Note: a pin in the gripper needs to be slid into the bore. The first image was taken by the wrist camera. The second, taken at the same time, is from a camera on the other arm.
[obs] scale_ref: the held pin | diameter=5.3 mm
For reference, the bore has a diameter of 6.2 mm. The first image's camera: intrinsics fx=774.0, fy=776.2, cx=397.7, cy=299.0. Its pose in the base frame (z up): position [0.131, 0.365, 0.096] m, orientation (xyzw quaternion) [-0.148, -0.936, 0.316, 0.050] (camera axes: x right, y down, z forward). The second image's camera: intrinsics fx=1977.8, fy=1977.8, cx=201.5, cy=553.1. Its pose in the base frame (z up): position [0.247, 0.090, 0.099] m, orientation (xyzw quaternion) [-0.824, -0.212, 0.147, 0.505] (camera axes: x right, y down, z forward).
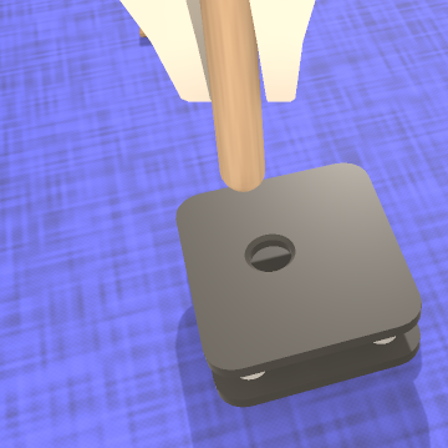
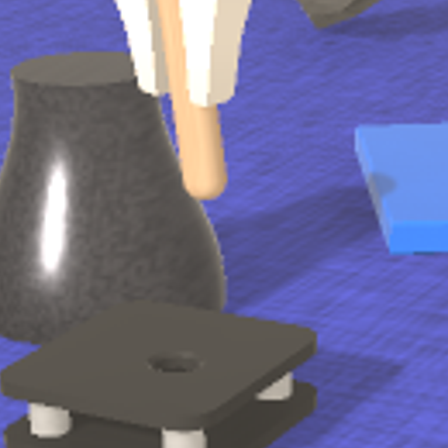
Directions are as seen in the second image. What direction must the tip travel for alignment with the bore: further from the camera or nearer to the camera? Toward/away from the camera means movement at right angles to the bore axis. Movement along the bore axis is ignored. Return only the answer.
nearer

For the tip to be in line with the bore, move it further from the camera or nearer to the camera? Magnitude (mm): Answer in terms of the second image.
nearer, 4 mm
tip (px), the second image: [208, 199]
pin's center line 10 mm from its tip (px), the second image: [196, 118]
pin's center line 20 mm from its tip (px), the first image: [230, 34]
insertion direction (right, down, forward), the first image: [0.00, 0.61, 0.80]
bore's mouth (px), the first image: [270, 252]

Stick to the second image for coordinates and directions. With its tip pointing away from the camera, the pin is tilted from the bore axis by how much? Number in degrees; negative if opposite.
-1
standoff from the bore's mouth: 20 mm

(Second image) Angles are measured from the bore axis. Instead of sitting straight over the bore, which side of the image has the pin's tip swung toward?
Right

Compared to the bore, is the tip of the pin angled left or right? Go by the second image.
Right.
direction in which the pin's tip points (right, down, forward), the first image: [-0.08, 0.66, 0.74]
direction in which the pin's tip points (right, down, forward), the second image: [0.14, 0.89, 0.44]
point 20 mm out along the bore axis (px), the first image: [249, 148]
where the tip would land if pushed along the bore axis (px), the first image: [265, 286]
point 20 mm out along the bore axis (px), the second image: [170, 206]
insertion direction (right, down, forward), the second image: [0.03, 0.89, 0.45]
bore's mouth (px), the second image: [175, 361]
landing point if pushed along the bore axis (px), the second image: [212, 348]
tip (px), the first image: [244, 186]

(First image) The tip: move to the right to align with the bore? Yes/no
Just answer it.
yes

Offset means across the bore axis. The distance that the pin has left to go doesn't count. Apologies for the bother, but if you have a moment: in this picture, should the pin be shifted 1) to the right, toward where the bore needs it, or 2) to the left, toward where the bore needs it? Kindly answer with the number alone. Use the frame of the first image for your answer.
1

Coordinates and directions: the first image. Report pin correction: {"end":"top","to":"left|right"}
{"end":"top","to":"left"}

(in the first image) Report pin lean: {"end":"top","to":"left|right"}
{"end":"top","to":"right"}
